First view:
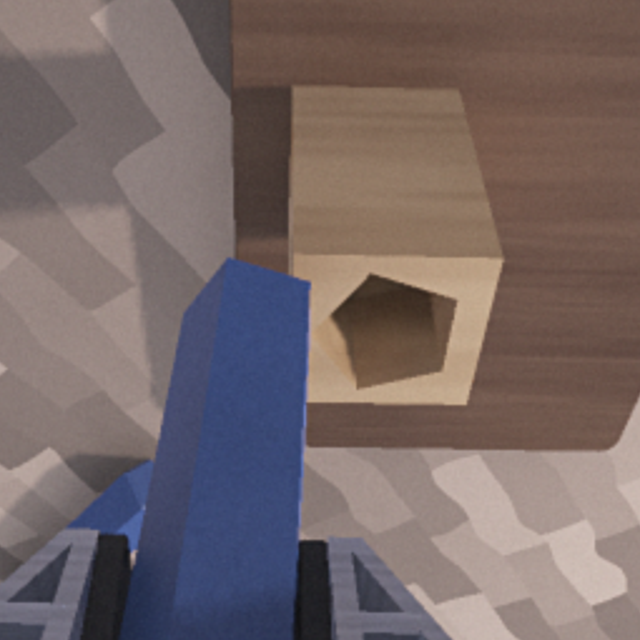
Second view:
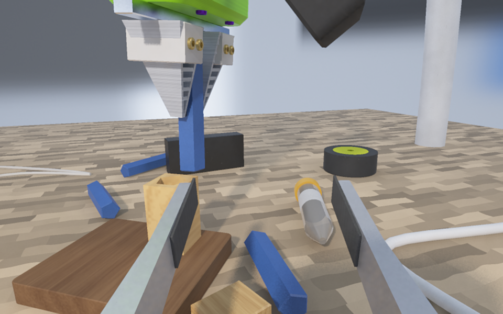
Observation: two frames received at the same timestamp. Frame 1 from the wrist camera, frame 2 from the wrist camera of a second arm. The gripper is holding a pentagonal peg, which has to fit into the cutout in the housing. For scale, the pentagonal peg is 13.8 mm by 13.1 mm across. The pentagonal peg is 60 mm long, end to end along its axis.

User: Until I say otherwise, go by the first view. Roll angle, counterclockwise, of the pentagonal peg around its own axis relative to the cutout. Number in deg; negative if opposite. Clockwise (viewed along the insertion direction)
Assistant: 2

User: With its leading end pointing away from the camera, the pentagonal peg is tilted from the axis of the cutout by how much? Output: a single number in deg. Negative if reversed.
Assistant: 0

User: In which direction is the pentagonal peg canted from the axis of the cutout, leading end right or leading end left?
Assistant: Right

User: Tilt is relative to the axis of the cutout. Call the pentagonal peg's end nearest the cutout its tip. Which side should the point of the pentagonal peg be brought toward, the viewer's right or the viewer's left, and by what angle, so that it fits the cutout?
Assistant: The viewer's left, 3°

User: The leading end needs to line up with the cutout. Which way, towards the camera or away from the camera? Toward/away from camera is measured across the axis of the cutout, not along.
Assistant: Away

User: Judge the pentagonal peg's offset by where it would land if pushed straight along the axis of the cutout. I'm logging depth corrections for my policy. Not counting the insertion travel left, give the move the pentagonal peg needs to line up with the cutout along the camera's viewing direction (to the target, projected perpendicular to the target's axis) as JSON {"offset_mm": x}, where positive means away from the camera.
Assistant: {"offset_mm": 6.0}

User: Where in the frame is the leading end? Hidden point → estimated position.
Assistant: (253, 310)

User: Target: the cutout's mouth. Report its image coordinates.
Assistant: (387, 335)

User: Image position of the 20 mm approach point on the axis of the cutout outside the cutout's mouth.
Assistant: (402, 470)

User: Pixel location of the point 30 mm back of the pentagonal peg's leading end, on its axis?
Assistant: (227, 537)

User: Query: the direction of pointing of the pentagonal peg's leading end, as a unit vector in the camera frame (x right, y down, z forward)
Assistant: [0.05, -0.77, 0.63]

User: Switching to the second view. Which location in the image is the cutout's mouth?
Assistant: (171, 180)

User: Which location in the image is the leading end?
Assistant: (192, 169)

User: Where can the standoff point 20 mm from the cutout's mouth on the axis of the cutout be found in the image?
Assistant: (168, 143)

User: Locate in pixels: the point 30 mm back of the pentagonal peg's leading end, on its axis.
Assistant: (190, 116)

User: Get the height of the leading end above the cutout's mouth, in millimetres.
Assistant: 2.2 mm

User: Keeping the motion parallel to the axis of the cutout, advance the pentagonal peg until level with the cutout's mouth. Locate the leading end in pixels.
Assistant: (192, 173)

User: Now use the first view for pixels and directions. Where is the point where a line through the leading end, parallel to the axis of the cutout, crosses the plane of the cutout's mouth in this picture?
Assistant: (254, 297)
